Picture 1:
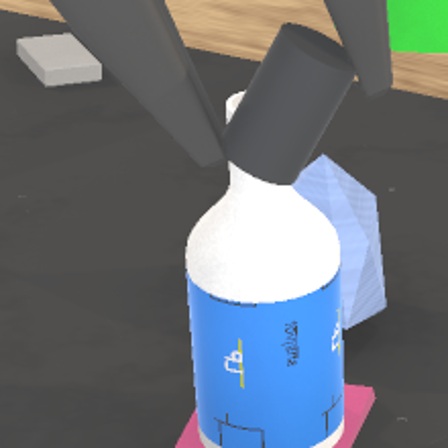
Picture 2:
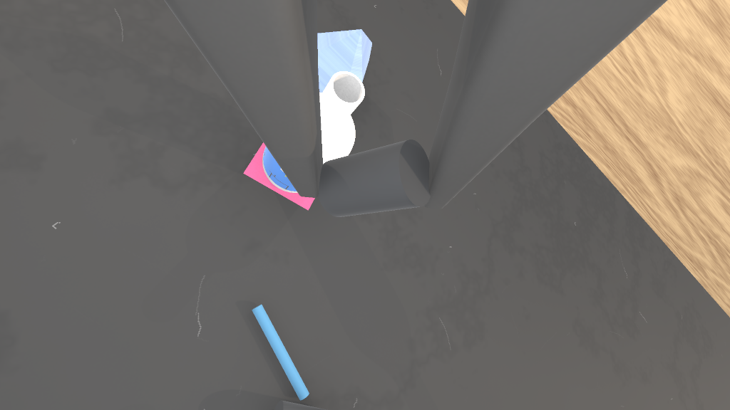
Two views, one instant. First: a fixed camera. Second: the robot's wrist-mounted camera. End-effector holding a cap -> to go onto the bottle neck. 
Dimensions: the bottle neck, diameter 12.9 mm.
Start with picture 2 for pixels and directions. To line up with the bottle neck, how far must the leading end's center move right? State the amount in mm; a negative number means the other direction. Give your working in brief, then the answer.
Leading end at [335, 188], bottle neck at [347, 88]
Gap along the axis ≈ 6.2 mm
Pushed straight on, it lands at [329, 193]
Its miss has a component of 16.7 px left
Scale that way ≈ 2.92 px/mm
Offset = 16.7 / 2.92 = 5.7 mm
Final answer: 5.7

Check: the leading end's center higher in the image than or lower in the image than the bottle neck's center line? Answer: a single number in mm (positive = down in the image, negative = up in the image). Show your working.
Leading end at [335, 188], bottle neck at [347, 88]
Gap along the axis ≈ 6.2 mm
Pushed straight on, it lands at [329, 193]
Its miss has a component of 107.5 px down in the image
Scale that way ≈ 2.86 px/mm
Offset = 107.5 / 2.86 = 37.6 mm
Final answer: 37.6

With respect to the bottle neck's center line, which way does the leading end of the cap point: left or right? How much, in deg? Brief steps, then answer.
Leading end at [335, 188]
20 mm back along its center line: [392, 177]
If it were straight, that would be at [362, 170]
The difference has a component of 35.2 px right
At about 3.57 px/mm, that's 35.2 / 3.57 = 9.9 mm
Its rear end leans asin(9.9 / 20) = 30° that way, so its leading end points left
Final answer: 30 degrees left

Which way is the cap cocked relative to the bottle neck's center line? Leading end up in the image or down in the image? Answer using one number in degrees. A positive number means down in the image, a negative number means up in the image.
0
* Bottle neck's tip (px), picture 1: [255, 102]
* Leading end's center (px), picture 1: [257, 161]
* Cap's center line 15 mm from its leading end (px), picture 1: [291, 99]
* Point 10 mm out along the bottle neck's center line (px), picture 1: [253, 61]
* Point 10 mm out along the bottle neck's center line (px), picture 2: [358, 72]
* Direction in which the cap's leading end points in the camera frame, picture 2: [-0.80, 0.12, 0.59]
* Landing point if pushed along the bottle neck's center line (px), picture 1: [258, 188]
